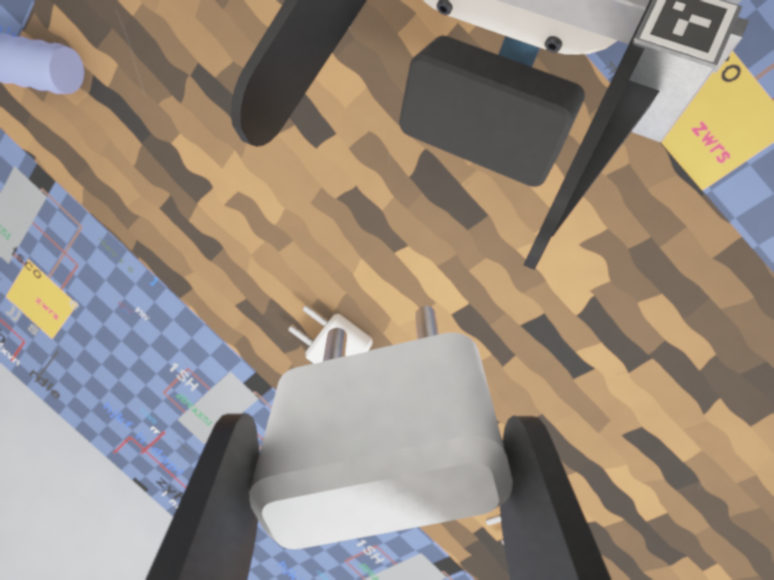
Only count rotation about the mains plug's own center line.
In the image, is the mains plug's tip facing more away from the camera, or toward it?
Away

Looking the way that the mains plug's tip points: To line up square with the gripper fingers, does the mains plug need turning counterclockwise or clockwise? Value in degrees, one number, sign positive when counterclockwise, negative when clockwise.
-16

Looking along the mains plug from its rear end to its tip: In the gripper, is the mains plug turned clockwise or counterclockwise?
Counterclockwise
